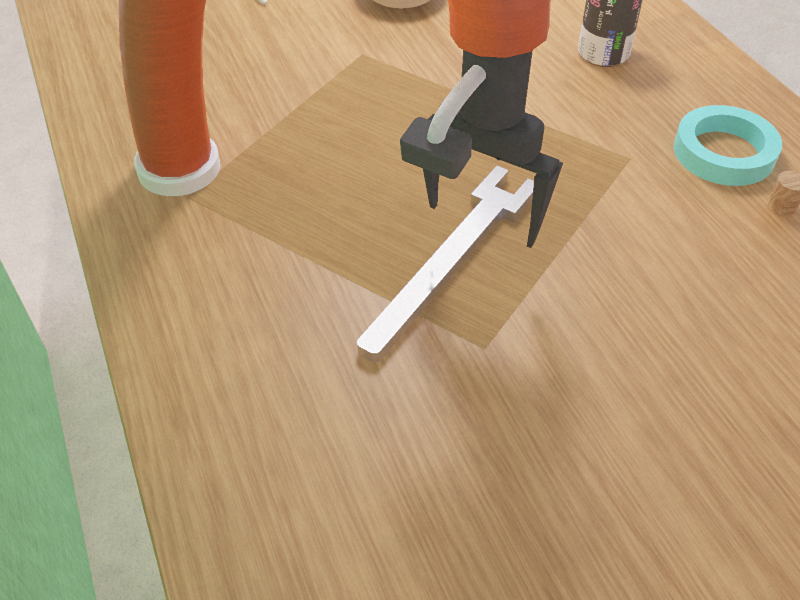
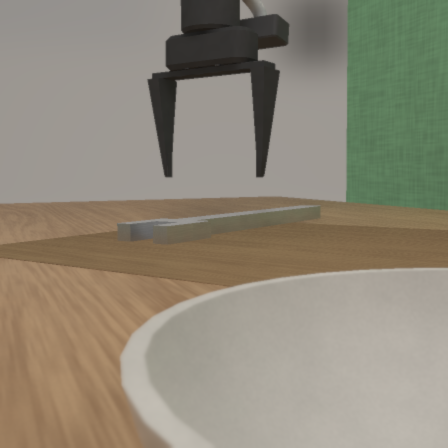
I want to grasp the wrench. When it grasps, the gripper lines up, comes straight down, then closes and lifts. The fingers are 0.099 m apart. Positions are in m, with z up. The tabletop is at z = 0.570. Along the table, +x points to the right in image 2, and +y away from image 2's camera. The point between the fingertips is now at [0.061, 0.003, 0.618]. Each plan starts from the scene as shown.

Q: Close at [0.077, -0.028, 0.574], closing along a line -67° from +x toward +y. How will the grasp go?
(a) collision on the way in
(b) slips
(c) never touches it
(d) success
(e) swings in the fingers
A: e

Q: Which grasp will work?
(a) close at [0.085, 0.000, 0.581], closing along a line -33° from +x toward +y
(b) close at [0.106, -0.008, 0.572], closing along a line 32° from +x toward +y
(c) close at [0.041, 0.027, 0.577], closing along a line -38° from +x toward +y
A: (a)

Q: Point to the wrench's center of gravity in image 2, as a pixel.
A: [236, 221]

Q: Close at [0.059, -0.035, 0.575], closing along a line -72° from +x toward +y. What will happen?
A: It swings in the fingers, since they grip too far from its center of mass.

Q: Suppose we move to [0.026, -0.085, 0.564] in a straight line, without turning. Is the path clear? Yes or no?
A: No

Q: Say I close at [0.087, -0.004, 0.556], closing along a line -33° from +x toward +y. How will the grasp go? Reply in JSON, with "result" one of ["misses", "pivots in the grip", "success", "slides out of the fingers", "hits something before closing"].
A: {"result": "hits something before closing"}

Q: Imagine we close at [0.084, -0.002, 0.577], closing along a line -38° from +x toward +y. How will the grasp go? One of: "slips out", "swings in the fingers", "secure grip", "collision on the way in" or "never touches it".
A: secure grip
